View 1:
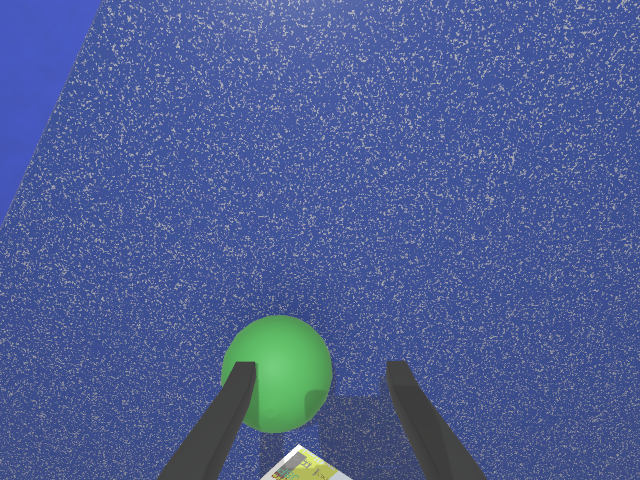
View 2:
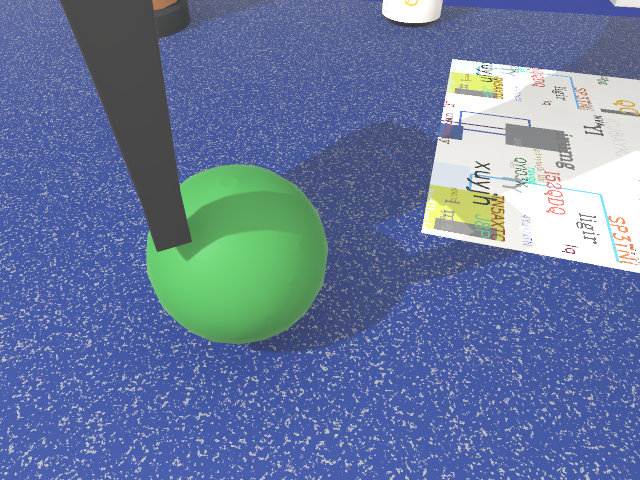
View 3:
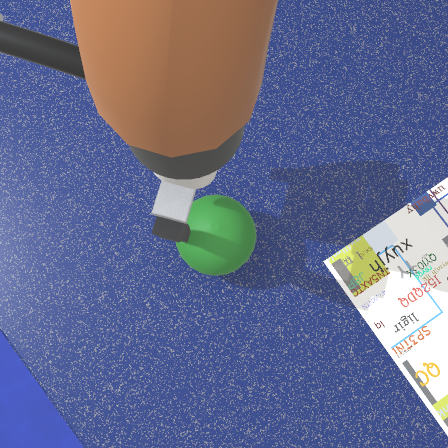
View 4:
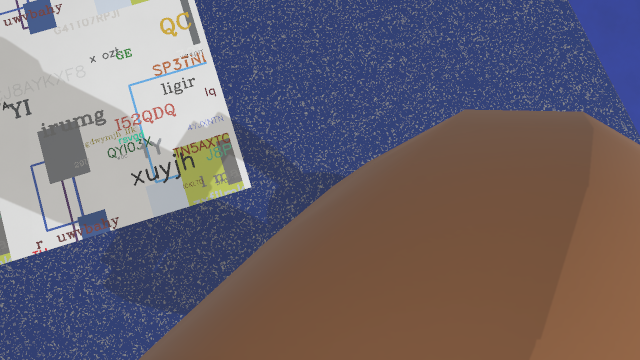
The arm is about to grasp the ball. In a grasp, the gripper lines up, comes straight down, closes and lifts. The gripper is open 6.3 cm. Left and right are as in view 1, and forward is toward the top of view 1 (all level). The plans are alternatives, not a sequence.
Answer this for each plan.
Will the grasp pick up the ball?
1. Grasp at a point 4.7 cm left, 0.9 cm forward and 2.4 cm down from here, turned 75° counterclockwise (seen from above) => No
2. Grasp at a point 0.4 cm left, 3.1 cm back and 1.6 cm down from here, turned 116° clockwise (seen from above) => No
